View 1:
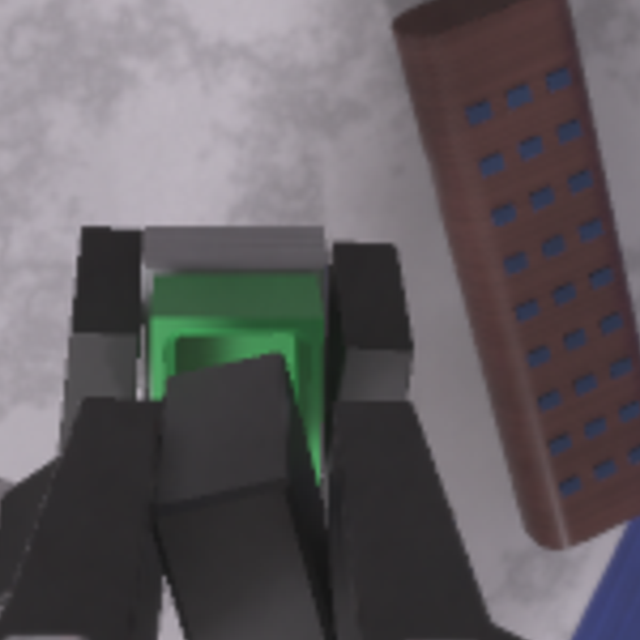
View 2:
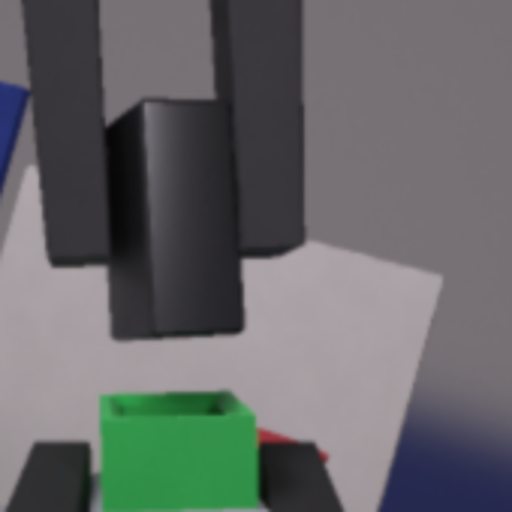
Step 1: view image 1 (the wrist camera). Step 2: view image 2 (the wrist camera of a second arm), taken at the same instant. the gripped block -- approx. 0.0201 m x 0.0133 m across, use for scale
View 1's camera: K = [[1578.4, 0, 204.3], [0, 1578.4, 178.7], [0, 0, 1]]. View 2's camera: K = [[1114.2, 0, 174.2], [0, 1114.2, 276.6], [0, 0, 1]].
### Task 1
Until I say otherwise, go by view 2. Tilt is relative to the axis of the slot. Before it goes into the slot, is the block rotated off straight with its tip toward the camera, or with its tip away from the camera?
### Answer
It's rotated with its tip toward the camera.
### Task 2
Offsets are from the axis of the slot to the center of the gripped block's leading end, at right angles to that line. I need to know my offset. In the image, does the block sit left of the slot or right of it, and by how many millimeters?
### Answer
Right of it, 1 mm
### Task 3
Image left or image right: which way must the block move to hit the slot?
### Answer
Image left
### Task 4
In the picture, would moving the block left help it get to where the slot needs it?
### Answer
Yes
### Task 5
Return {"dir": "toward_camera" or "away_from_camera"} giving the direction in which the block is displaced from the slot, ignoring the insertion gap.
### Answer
{"dir": "away_from_camera"}
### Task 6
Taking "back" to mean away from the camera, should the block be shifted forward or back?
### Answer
forward
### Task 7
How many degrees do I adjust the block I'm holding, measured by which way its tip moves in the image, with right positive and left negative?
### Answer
-2°
